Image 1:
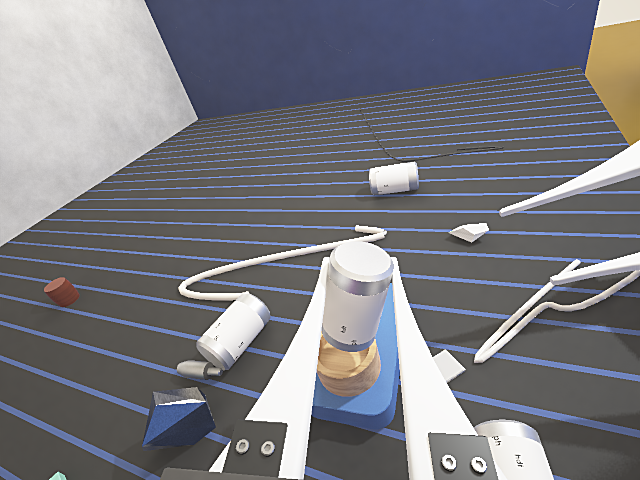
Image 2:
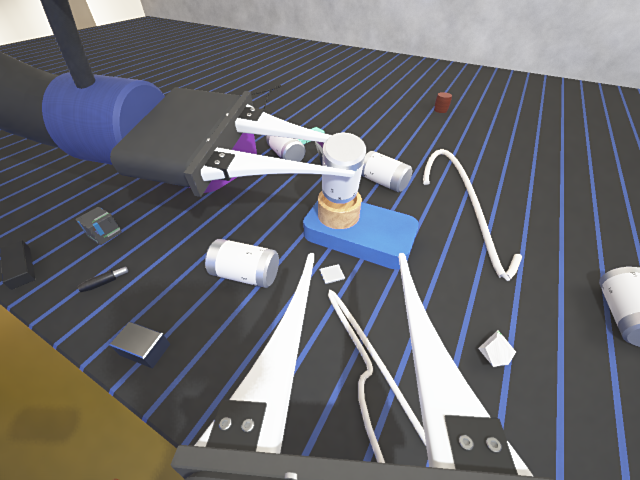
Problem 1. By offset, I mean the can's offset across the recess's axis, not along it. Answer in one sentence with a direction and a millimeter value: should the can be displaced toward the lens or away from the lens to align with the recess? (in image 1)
It should be displaced 1.3 mm away from the lens.
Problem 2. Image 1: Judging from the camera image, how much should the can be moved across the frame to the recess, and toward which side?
5.6 mm toward the left
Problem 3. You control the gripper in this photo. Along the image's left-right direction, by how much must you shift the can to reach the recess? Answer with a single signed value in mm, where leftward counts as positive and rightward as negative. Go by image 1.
+5.6 mm
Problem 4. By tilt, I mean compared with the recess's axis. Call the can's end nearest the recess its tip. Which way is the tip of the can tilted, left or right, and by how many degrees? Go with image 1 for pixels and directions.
Left, 19.1 degrees
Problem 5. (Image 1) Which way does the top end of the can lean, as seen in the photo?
Right
